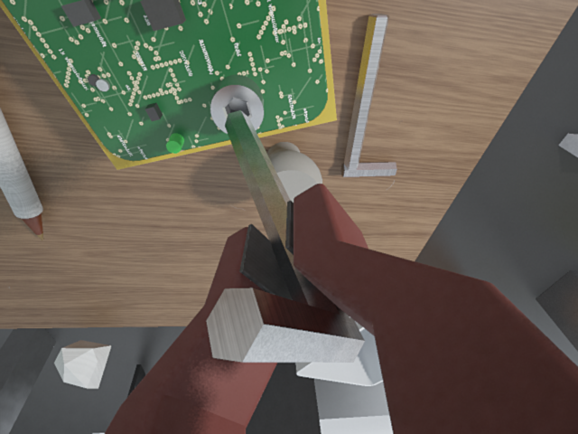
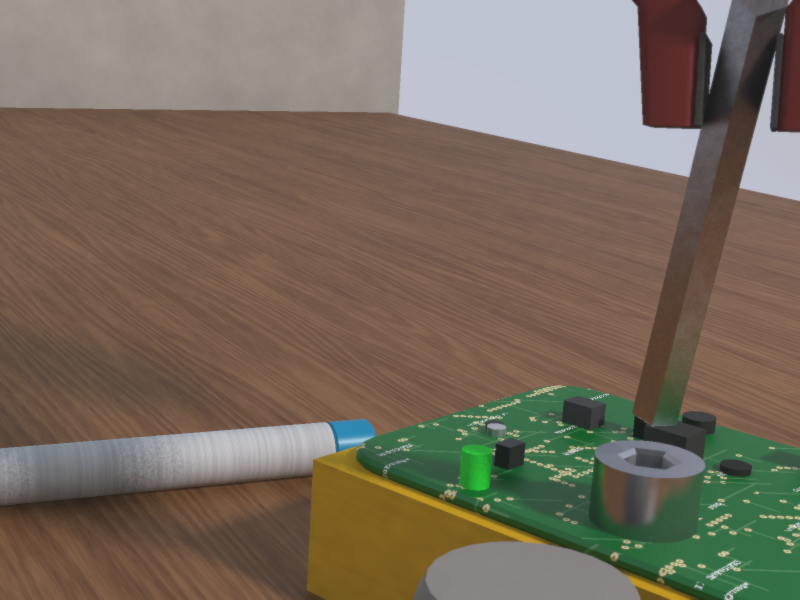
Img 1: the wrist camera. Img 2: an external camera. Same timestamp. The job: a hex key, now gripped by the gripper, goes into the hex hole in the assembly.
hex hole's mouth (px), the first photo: (237, 112)
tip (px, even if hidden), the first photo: (236, 121)
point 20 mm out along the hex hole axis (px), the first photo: (234, 135)
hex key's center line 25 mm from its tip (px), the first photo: (255, 162)
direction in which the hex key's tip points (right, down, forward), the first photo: [-0.34, -0.72, 0.61]
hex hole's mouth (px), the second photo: (649, 458)
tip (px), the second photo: (655, 414)
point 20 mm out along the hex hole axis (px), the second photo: (660, 355)
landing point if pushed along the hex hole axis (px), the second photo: (650, 458)
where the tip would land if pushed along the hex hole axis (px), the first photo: (237, 112)
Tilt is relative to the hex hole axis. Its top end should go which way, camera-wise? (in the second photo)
Away from the camera.
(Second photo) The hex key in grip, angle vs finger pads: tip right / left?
left
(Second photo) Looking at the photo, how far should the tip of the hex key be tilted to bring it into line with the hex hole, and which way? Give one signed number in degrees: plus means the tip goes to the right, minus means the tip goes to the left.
7°
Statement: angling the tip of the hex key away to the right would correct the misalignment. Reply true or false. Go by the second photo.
true
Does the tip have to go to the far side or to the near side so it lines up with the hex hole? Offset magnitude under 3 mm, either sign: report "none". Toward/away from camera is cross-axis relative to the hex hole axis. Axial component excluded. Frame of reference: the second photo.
none
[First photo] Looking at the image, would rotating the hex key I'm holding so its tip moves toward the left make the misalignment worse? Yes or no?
Yes
